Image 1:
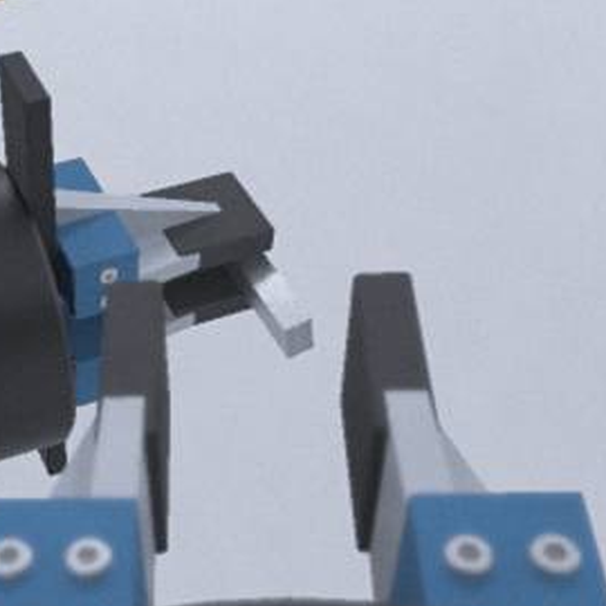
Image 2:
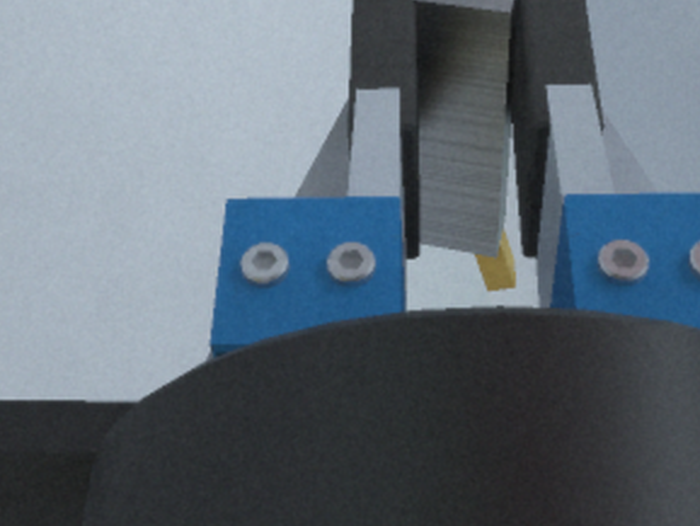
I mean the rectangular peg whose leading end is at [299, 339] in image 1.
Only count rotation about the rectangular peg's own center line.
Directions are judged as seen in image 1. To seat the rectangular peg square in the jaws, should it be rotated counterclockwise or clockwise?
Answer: clockwise
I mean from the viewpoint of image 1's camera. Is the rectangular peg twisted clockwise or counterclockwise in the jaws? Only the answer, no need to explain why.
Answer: counterclockwise
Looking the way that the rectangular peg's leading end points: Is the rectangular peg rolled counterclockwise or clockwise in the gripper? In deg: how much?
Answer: clockwise, 13°
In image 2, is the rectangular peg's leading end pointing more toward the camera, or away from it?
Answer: away
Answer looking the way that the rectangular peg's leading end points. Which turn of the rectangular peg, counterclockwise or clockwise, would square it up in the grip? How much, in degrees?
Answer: counterclockwise, 13°
